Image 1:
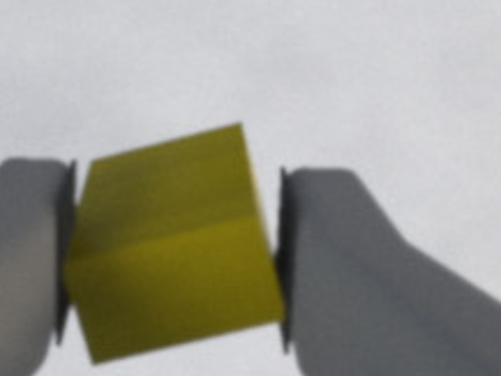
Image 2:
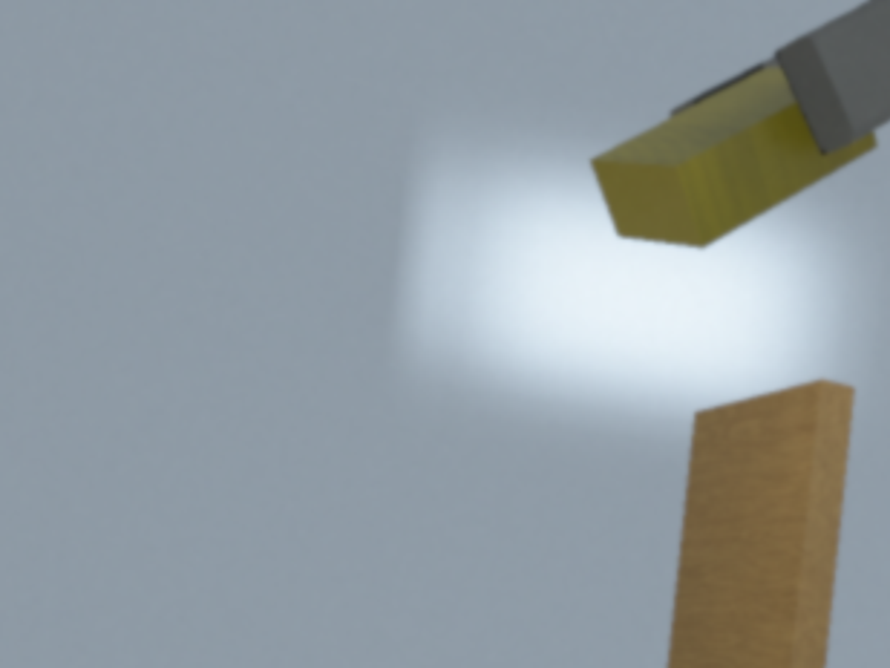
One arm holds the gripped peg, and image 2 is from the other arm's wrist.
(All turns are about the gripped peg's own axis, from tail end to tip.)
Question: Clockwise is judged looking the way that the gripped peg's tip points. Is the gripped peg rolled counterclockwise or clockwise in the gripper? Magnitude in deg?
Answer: counterclockwise, 16.9°
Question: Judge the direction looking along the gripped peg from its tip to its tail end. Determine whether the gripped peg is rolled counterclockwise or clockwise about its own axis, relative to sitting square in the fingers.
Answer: clockwise
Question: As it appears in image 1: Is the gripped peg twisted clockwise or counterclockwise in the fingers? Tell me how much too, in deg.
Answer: counterclockwise, 16.9°
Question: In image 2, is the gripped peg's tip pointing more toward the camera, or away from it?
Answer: toward
